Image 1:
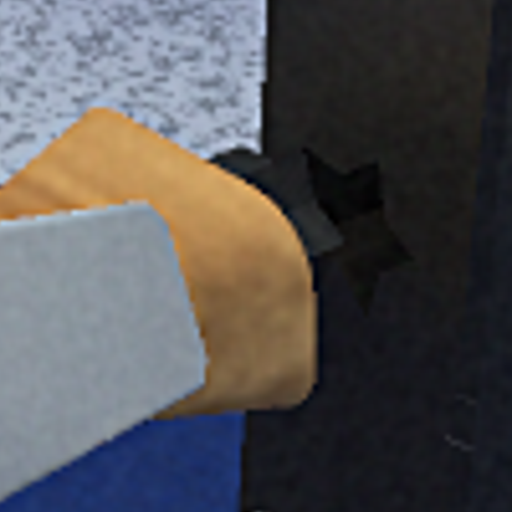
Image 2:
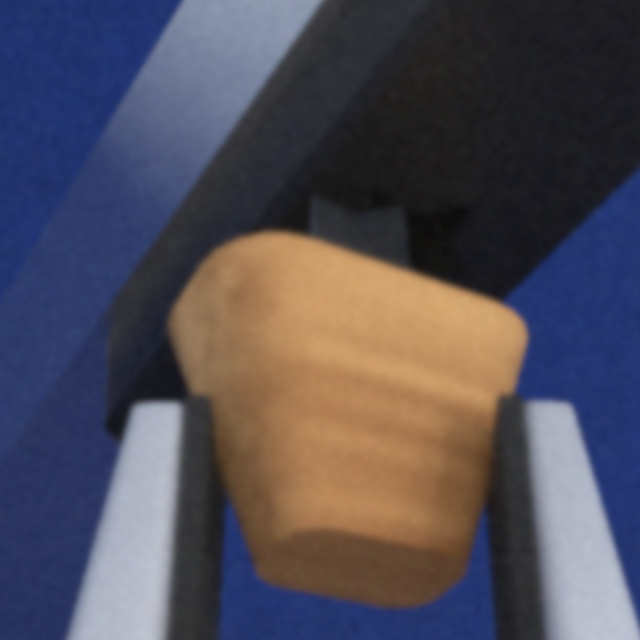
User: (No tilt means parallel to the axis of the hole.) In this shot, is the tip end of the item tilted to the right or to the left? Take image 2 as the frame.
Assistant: It's tilted to the right.
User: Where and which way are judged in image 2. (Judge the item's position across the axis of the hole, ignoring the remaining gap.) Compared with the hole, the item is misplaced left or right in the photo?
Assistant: Left
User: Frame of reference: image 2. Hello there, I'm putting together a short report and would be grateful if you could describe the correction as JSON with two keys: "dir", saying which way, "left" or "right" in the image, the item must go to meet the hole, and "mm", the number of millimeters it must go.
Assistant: {"dir": "right", "mm": 4.8}
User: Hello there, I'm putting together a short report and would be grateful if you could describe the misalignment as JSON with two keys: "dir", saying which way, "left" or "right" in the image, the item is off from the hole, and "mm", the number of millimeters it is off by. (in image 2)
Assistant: {"dir": "left", "mm": 4.8}
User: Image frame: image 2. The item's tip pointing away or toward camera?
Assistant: toward
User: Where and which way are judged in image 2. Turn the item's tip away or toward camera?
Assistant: away
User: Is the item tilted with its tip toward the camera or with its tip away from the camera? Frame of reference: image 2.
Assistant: It's tilted 2.1° with its tip toward the camera.
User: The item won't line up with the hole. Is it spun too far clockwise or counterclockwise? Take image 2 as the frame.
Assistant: It's spun 3.9° too far counterclockwise.
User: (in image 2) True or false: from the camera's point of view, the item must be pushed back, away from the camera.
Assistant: True
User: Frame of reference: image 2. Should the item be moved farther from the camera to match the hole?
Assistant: Yes
